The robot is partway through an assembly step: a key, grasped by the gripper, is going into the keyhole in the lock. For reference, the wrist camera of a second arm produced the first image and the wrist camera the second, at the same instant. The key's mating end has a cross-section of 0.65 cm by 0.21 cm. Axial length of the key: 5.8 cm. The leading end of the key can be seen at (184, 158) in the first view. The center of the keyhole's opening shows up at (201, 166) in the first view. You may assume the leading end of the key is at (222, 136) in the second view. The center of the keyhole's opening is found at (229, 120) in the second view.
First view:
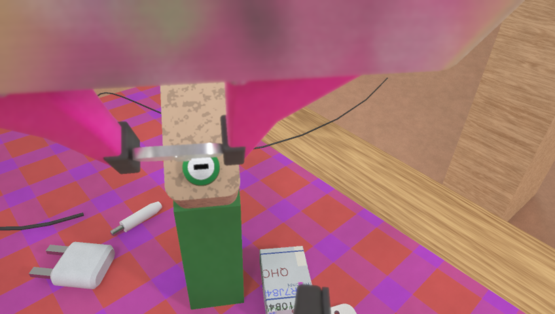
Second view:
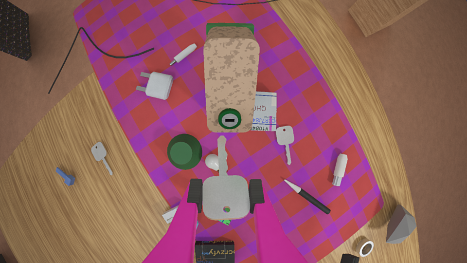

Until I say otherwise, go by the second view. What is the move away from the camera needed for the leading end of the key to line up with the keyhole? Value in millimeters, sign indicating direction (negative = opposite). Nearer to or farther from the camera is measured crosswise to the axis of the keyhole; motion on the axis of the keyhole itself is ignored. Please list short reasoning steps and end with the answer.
The second view: tip at (222, 136), keyhole at (229, 120)
The first view: tip at (184, 158), keyhole at (201, 166)
Let g be the gap along the axis, d the offset away from the second view's camera, and s the offset to the right in the second view
s ≈ -5.9 mm
In the second view it looks 11.0 mm out along the axis: 0.6 g + 0.8 d + 0.02 s = 11.0
In the first view it looks 5.2 mm out along the axis: 0.21 g - 0.96 d - 0.18 s = 5.2
Solving: g = 18.8 mm, d = -0.2 mm
So: 0.2

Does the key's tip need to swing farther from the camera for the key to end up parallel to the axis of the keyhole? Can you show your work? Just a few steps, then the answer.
If it were straight, the key would be seen about 41° from end-on
It's seen about 52° from end-on
Its back end leans 52 - 41 = 11° farther from the camera, so its tip points closer to the camera
So: yes

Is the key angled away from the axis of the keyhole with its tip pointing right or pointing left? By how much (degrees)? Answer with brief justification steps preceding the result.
Tip at (222, 136)
50 mm back along its center line: (226, 205)
If it were straight, that would be at (221, 198)
The difference has a component of 4.3 px right
At about 1.83 px/mm, that's 4.3 / 1.83 = 2.3 mm
Its back end leans asin(2.3 / 50) = 3° that way, so its tip points left
So: left, 3 deg

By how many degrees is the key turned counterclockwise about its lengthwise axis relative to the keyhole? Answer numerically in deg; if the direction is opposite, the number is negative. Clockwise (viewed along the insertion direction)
0

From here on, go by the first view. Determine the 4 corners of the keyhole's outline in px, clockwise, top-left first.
(193, 164), (208, 163), (208, 169), (193, 170)

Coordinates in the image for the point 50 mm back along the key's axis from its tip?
(178, 151)

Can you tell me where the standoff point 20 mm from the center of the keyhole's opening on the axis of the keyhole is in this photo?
(198, 157)

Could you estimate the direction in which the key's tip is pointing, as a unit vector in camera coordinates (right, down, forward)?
[-0.20, 0.05, 0.98]

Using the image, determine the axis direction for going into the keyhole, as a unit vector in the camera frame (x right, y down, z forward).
[-0.13, 0.23, 0.97]

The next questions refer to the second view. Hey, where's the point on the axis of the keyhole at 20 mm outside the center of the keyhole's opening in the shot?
(230, 137)

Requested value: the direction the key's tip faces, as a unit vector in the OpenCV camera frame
[-0.07, -0.78, 0.63]

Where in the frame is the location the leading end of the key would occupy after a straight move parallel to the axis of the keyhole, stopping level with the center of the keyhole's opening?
(222, 120)

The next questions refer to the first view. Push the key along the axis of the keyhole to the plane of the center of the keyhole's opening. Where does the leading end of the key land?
(188, 167)

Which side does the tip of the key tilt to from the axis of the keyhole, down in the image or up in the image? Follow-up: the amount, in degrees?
up, 10 deg
